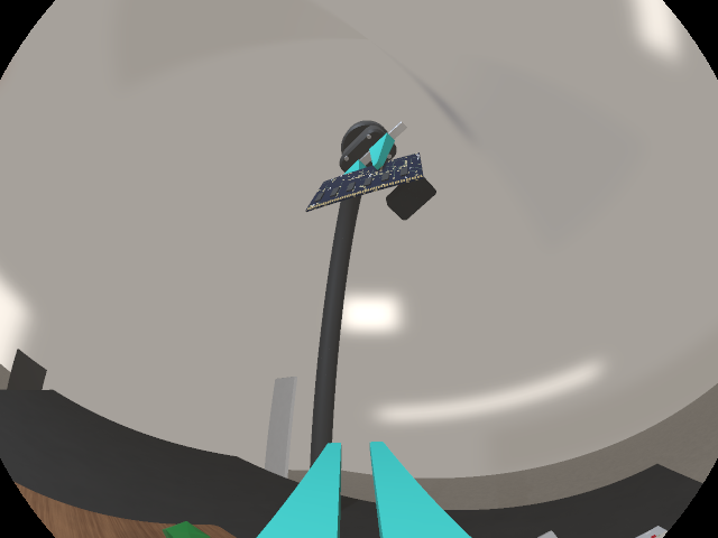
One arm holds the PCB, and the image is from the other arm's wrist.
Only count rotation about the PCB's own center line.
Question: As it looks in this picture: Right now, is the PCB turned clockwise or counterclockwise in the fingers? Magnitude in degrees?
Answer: 24° clockwise
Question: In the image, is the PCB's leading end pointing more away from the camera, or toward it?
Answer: toward
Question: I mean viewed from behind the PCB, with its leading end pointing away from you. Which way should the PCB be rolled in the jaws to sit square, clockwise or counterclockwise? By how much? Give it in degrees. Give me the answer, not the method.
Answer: 24° clockwise
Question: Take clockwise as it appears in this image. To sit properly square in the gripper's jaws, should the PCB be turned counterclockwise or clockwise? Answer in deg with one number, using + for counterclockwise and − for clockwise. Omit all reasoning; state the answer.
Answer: +24
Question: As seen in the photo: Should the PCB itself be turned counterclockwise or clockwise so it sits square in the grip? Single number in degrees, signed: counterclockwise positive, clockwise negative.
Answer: +24
